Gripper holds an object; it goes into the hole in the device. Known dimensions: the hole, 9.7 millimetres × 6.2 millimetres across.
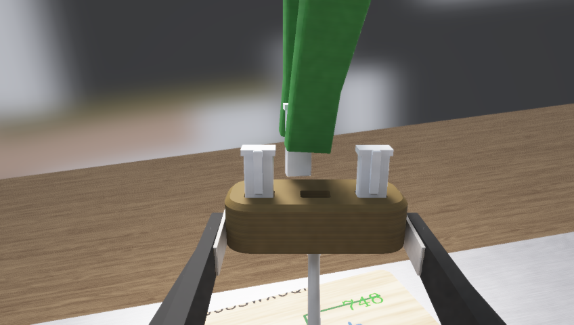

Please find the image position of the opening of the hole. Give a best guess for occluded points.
[315, 193]
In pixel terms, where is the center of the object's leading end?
[297, 174]
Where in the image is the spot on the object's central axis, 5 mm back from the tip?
[298, 161]
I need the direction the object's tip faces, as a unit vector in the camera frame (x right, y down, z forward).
[0.00, 0.97, 0.24]
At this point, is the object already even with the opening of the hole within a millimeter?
Yes
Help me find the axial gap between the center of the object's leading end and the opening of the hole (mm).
0
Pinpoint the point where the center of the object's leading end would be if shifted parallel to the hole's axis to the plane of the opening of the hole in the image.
[297, 175]
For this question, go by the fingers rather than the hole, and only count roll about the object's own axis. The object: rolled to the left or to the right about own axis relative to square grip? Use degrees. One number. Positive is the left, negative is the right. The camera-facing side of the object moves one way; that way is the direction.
0
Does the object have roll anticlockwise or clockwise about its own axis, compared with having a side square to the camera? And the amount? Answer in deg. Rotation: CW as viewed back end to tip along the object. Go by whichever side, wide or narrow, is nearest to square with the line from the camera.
9° anticlockwise
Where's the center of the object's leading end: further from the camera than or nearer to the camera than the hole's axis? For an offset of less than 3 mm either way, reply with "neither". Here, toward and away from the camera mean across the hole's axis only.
Further
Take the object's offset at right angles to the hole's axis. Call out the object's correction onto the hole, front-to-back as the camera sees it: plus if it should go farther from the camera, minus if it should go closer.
-18 mm
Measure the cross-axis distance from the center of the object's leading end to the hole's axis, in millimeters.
19
